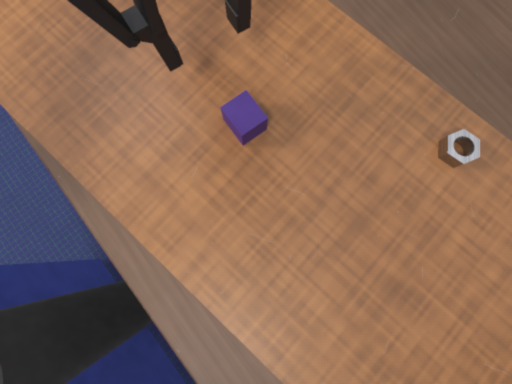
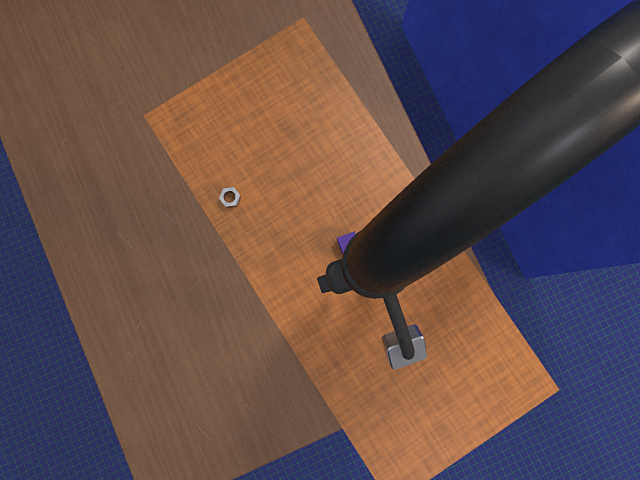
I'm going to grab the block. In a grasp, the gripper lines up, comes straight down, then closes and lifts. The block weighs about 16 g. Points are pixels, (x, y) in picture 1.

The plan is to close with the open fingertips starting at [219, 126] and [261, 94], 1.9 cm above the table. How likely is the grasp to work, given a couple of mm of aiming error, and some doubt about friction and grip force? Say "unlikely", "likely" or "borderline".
likely
